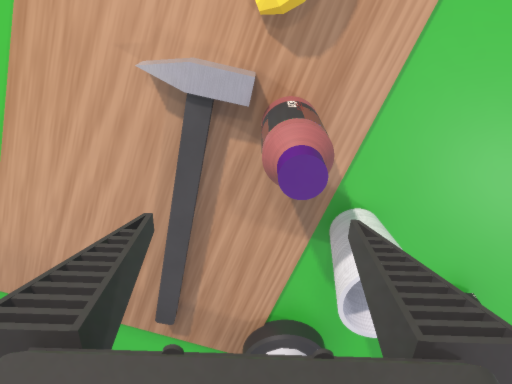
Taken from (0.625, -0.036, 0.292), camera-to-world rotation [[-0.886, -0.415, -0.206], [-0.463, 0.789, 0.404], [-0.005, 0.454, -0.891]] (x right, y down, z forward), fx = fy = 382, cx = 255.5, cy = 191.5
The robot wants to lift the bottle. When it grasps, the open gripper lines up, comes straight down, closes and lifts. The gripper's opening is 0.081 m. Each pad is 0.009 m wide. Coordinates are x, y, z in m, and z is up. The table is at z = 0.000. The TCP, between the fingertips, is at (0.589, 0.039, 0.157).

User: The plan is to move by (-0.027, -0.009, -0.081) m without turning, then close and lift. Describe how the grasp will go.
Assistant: It's held firmly, and lifts cleanly.

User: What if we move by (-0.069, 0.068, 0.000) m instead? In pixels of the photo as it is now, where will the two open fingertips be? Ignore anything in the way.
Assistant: (232, 374) and (386, 378)

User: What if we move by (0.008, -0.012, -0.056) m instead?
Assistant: (173, 143) and (327, 148)

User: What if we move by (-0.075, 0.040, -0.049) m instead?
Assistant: (266, 278) and (398, 282)

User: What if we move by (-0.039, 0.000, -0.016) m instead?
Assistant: (240, 238) and (411, 243)
